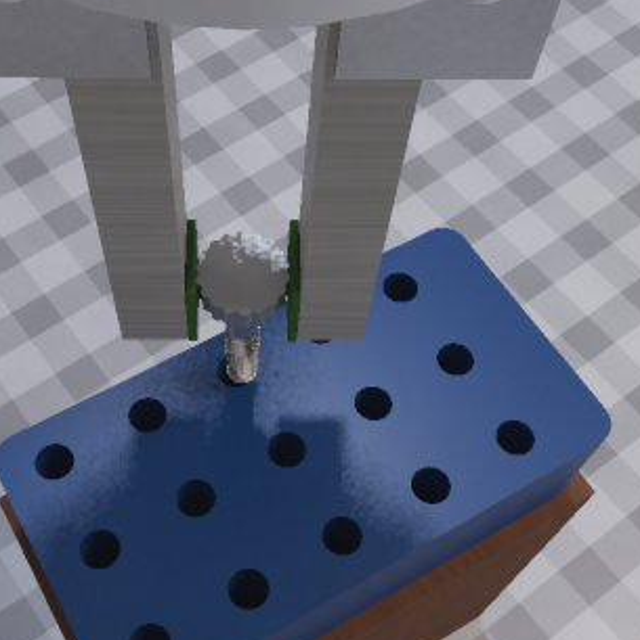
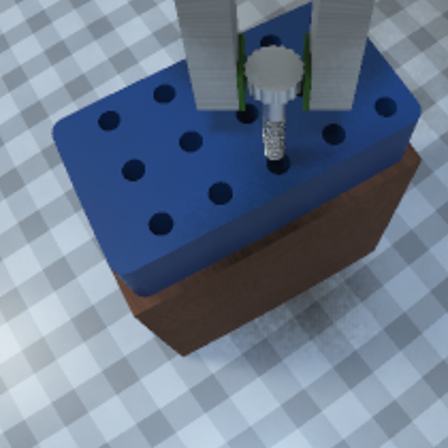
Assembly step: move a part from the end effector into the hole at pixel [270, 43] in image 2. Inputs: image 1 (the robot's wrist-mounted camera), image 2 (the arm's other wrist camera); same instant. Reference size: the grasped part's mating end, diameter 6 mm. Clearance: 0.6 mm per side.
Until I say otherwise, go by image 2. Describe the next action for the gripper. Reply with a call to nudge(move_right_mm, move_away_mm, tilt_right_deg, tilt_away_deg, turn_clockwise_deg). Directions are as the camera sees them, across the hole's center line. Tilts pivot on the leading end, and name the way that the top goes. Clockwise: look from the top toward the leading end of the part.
nudge(-1.0, 40.8, 0, -5, 0)

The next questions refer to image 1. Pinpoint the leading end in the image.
[242, 369]

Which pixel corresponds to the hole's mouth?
[248, 588]

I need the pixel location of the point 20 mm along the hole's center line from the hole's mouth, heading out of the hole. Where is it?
[249, 555]

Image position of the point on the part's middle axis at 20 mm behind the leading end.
[242, 324]

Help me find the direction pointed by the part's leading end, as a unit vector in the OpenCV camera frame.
[-0.01, 0.38, 0.92]

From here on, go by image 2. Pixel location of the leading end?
[274, 151]

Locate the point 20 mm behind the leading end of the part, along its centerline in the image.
[274, 112]

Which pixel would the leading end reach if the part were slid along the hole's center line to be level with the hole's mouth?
[274, 157]

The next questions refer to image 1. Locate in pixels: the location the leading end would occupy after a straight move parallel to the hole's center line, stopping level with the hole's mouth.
[242, 379]

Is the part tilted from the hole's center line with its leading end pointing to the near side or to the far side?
Far side

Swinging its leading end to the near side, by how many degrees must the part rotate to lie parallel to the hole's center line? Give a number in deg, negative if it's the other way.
5
